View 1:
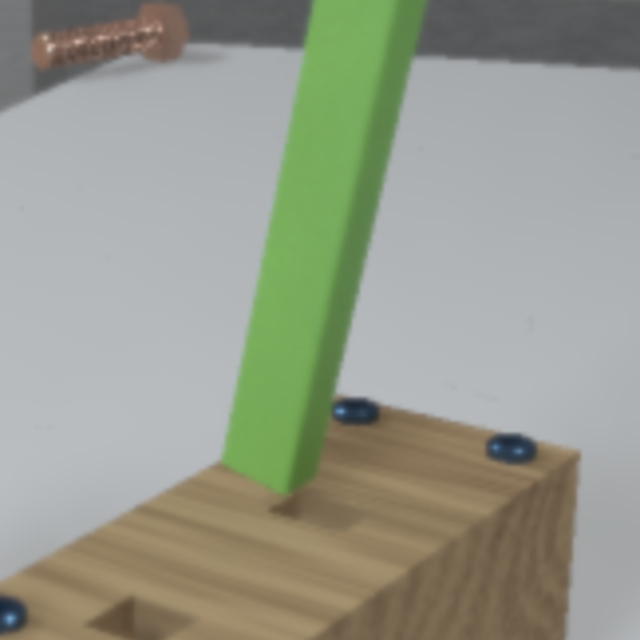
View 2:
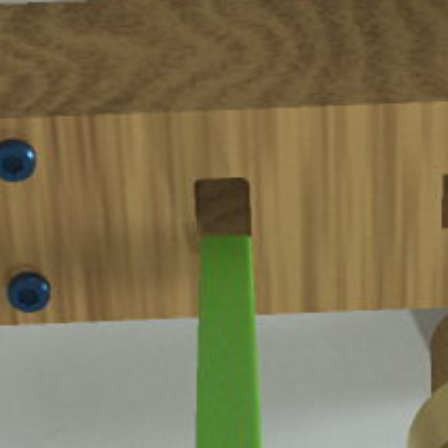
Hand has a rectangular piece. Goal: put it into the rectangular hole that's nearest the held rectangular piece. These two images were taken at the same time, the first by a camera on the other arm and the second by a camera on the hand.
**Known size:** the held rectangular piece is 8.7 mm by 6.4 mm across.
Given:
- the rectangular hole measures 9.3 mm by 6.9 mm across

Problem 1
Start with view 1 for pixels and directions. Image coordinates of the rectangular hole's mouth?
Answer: (320, 510)
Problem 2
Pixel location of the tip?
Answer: (267, 471)
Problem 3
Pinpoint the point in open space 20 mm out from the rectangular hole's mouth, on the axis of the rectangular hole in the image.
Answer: (325, 328)
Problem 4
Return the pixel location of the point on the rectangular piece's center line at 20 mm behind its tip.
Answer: (304, 302)
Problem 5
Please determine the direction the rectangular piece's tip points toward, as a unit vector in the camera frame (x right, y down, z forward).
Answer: [-0.10, 0.86, 0.49]
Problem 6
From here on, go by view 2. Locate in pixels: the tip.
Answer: (226, 266)
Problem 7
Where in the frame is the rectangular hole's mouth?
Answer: (222, 210)
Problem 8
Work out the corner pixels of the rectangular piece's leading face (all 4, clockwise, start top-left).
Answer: (199, 234), (251, 233), (251, 298), (201, 299)
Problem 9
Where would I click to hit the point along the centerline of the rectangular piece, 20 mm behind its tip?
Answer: (227, 334)
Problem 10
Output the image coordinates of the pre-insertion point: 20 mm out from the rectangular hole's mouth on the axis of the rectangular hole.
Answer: (222, 305)
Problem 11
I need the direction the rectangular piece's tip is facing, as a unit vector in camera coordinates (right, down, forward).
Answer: [-0.05, -0.30, 0.95]
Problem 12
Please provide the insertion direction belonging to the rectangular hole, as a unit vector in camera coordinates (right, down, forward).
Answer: [-0.04, -0.49, 0.87]
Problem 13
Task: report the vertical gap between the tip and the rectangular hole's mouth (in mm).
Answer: 2.9
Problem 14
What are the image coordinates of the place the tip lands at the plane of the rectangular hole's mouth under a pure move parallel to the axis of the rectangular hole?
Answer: (225, 253)
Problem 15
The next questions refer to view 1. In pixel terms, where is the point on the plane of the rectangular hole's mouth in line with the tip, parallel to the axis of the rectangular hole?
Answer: (267, 496)
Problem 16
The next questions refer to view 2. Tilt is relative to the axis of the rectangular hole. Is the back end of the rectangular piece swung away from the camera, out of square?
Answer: No
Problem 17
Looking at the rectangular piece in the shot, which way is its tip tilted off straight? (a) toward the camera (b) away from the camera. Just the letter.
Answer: b
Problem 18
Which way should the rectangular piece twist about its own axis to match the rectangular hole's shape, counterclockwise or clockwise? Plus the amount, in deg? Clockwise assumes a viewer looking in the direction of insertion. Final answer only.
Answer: 2° counterclockwise
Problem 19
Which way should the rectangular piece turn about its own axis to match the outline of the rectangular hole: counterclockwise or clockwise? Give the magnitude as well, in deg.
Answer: 2° counterclockwise
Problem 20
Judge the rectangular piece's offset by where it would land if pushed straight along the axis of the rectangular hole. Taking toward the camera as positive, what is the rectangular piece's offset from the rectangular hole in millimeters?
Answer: -6.5 mm
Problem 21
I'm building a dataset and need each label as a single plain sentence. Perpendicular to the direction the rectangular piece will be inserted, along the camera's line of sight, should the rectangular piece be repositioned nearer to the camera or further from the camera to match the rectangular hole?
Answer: It should be repositioned nearer to the camera.
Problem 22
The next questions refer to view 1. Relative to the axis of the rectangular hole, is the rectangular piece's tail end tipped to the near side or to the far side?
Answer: near side
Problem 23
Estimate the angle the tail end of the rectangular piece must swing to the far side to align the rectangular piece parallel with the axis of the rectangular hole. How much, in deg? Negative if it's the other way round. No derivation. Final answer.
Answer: 7
